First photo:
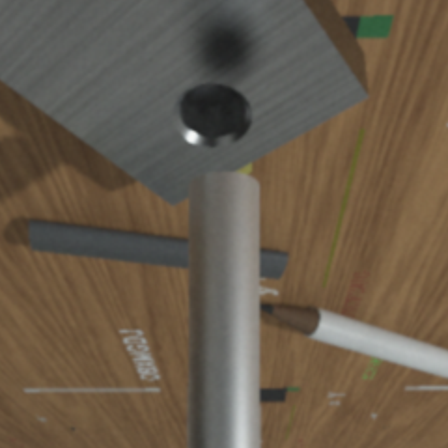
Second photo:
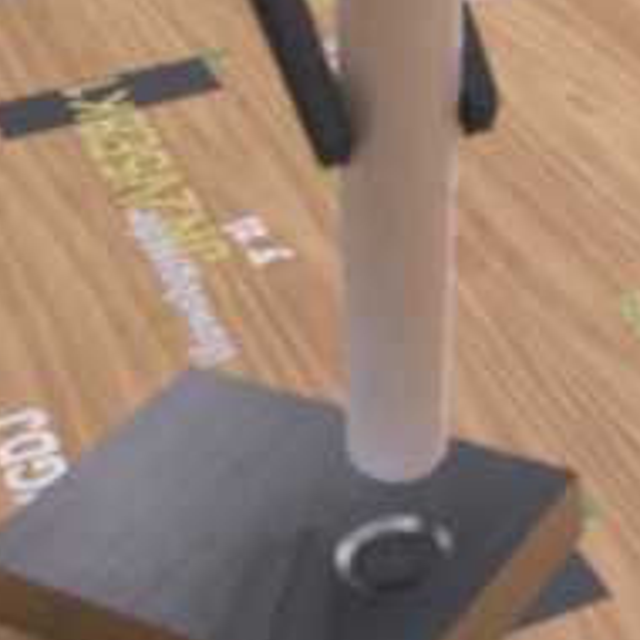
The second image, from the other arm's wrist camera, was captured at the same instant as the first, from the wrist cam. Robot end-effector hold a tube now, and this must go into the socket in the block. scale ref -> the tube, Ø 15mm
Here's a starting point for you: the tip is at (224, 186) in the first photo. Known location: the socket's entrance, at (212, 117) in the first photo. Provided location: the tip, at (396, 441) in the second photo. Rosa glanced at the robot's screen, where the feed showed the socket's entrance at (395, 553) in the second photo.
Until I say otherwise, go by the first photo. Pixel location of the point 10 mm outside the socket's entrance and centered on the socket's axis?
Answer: (212, 152)

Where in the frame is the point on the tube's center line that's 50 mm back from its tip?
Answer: (224, 421)

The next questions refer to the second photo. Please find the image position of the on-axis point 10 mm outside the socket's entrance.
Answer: (388, 502)

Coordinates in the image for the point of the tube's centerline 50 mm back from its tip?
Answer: (397, 207)

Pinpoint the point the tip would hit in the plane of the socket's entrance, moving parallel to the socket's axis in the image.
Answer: (409, 545)

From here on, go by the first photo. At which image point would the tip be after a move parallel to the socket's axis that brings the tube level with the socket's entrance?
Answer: (224, 114)

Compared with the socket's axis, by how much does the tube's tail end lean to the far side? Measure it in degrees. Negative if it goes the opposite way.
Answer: 17

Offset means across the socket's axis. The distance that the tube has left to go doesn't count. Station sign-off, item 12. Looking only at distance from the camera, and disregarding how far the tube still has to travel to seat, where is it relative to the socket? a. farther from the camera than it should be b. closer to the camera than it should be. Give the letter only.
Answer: b

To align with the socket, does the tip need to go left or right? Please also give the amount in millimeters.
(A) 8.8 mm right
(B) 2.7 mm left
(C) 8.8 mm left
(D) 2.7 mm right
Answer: B

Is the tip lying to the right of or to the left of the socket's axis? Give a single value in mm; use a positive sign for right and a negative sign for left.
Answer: 2.7

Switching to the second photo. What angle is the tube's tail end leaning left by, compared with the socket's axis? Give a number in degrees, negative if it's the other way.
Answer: -4

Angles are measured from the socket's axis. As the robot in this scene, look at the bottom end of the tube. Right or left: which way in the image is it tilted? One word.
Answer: left

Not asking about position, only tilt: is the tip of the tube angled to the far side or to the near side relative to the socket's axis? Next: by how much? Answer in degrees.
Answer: Far side, 16°

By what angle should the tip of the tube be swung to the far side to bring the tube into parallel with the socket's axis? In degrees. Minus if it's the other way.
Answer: -16
